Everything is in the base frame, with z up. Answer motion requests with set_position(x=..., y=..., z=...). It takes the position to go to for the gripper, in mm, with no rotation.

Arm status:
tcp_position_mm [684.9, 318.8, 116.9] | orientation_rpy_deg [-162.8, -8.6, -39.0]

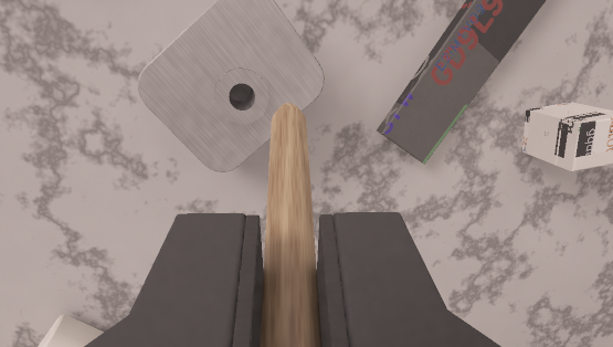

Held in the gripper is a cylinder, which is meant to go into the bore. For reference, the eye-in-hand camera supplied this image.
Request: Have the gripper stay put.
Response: set_position(x=684.9, y=318.8, z=116.9)

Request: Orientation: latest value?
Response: [-162.8, -8.6, -39.0]
